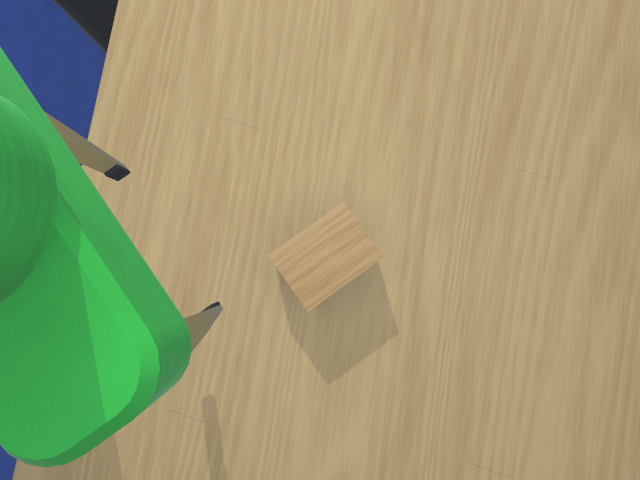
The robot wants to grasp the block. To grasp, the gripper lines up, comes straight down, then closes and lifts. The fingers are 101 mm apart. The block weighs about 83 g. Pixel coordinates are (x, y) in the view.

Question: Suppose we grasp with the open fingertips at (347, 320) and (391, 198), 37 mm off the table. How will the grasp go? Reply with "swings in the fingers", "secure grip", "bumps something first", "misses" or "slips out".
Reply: misses
